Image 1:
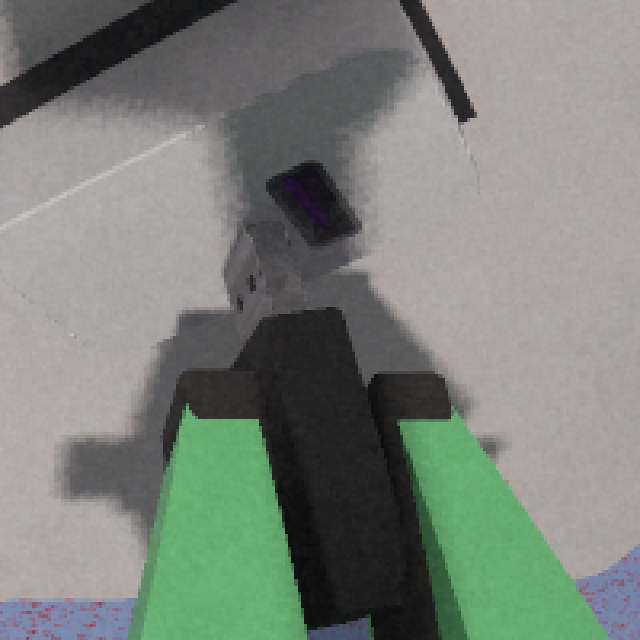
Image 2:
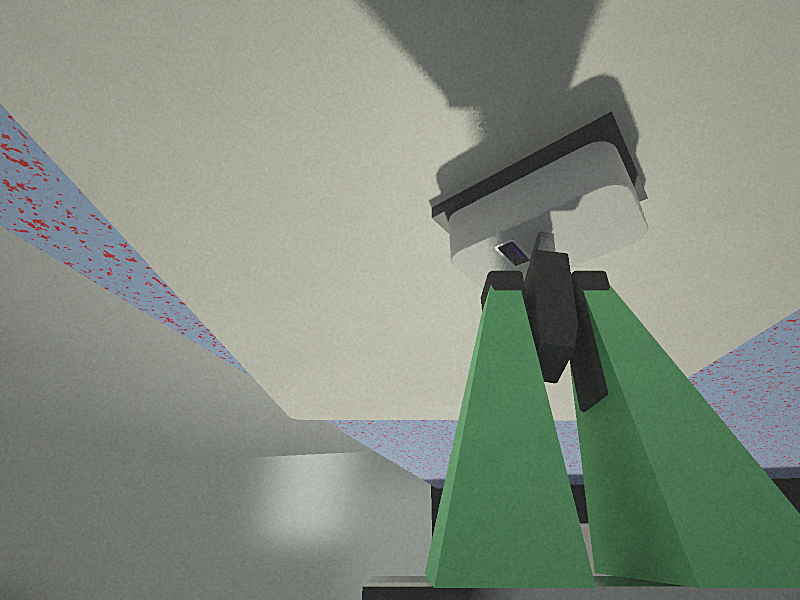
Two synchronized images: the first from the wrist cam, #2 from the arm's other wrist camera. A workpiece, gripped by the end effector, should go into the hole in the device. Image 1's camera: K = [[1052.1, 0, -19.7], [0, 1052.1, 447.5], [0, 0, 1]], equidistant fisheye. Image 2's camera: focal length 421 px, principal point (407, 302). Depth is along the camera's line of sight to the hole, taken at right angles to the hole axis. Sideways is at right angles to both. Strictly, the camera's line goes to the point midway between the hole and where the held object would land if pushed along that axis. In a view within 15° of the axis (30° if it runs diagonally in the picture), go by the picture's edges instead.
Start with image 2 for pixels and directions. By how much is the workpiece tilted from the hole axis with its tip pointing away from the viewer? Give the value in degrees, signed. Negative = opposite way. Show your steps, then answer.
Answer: If it were straight, the workpiece would be seen about 54° from end-on
It's seen about 39° from end-on
Its back end leans 54 - 39 = 15° toward the viewer, so its tip points away from the viewer
So: 15

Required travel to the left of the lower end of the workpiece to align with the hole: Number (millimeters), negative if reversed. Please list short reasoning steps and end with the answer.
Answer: Tip at (540, 247), hole at (513, 254)
Gap along the axis ≈ 1.7 mm
Pushed straight in, it lands at (540, 243)
Its miss has a component of 27.5 px to the right
Scale that way ≈ 3.37 px/mm
Offset = 27.5 / 3.37 = 8.2 mm
So: 8.2

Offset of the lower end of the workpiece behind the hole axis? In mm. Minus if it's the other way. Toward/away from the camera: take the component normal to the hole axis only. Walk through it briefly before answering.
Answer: Image 2: tip at (540, 247), hole at (513, 254)
Image 1: tip at (251, 247), hole at (315, 206)
Let g be the gap along the axis, d the offset away from image 2's camera, and s the offset to the right in image 2
s ≈ 8.2 mm
In image 2 it looks -0.4 mm out along the axis: 0.81 g + 0.58 d - 0.02 s = -0.4
In image 1 it looks 2.7 mm out along the axis: 0.76 g - 0.65 d - 0.06 s = 2.7
Solving: g = 1.8 mm, d = -2.9 mm
So: -2.9

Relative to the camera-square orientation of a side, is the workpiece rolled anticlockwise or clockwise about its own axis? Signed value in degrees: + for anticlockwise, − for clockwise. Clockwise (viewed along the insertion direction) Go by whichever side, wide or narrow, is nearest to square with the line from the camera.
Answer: -17

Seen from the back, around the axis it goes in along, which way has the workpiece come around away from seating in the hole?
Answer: Clockwise

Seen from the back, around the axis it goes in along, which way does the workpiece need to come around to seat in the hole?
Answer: Counterclockwise

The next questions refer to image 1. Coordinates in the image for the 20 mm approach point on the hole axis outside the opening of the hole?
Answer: (351, 351)

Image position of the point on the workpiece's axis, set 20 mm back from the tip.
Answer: (297, 410)

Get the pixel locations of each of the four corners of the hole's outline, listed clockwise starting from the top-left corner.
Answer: (270, 183), (312, 164), (356, 228), (317, 244)

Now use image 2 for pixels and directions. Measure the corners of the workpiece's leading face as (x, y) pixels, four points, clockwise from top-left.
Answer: (538, 231), (553, 232), (543, 263), (528, 262)

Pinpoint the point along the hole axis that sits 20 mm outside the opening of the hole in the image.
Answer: (522, 309)

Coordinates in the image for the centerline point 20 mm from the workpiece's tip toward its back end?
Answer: (544, 294)

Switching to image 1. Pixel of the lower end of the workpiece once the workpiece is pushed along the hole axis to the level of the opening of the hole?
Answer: (248, 235)

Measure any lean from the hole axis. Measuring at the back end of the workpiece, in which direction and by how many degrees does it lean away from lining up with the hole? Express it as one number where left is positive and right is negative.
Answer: -4°
